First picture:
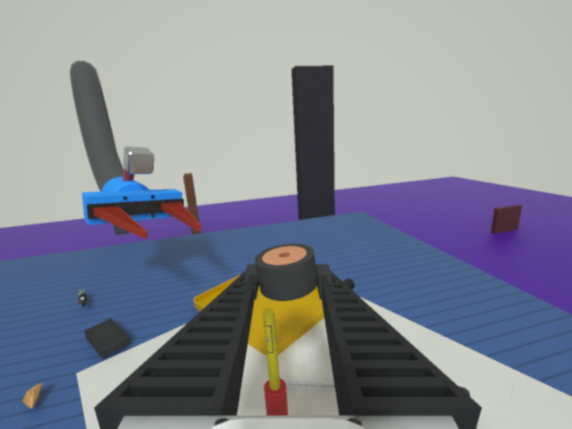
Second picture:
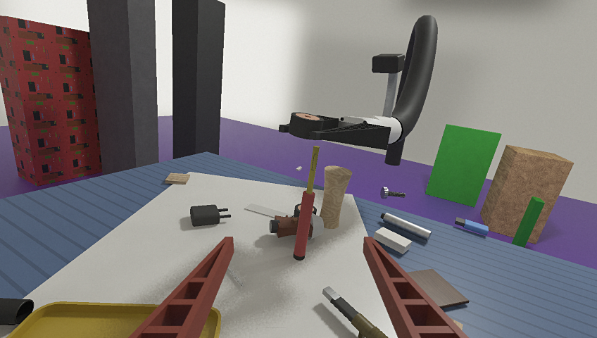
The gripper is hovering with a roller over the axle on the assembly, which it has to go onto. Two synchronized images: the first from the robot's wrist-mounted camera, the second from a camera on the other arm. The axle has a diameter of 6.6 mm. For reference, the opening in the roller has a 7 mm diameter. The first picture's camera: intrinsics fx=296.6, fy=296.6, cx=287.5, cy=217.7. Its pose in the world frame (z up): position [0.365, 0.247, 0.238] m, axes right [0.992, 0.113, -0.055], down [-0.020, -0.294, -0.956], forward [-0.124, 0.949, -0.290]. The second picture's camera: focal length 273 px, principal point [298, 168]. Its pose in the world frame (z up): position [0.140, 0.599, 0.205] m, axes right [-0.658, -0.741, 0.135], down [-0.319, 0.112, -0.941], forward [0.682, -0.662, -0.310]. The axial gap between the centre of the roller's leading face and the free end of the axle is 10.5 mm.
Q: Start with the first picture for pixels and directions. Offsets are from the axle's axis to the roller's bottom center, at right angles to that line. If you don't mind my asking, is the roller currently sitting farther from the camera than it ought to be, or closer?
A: farther
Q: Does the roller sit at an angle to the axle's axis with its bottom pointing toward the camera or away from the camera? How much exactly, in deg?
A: 1° toward
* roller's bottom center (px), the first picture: [289, 285]
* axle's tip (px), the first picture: [268, 311]
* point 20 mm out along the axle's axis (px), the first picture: [265, 279]
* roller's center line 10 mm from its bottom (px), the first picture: [286, 270]
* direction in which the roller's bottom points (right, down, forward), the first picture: [0.14, 0.95, 0.28]
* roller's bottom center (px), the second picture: [303, 134]
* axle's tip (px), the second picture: [316, 146]
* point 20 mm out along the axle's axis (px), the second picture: [319, 127]
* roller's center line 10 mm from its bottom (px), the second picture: [305, 125]
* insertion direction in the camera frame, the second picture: [-0.13, 0.94, 0.31]
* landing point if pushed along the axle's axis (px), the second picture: [302, 144]
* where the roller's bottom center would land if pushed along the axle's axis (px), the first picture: [289, 301]
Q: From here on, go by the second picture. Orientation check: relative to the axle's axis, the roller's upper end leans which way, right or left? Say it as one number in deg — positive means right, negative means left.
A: 3
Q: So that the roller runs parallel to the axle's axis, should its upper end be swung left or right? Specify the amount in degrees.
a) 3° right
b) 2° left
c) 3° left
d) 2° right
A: c
